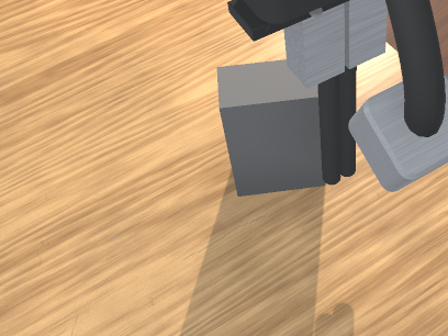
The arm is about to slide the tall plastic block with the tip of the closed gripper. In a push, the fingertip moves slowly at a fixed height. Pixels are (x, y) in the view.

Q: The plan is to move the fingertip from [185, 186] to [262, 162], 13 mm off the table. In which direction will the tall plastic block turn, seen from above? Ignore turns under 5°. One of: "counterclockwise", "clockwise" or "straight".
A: straight

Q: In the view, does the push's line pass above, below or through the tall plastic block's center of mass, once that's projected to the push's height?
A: Through it

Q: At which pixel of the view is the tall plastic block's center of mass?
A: [274, 129]

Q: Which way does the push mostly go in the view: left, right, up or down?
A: right
